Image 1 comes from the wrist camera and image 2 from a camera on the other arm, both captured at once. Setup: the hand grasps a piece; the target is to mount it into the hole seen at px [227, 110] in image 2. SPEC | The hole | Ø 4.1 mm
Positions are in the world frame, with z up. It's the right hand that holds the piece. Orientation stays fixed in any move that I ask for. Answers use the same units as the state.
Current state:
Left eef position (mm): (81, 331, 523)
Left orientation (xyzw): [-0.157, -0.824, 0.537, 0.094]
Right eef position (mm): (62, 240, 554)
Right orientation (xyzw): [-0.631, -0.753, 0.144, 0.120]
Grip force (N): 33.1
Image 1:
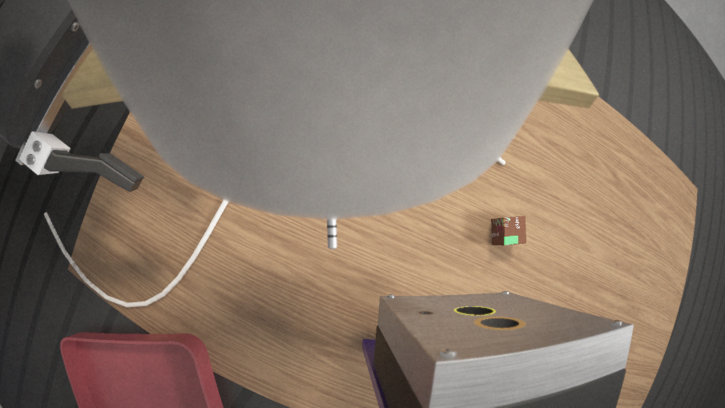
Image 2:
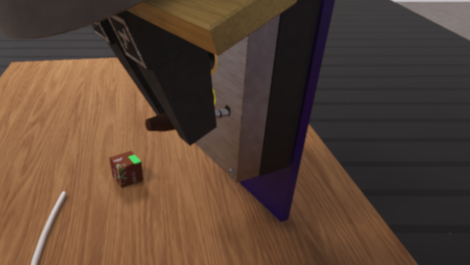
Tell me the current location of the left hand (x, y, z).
(81, 331, 523)
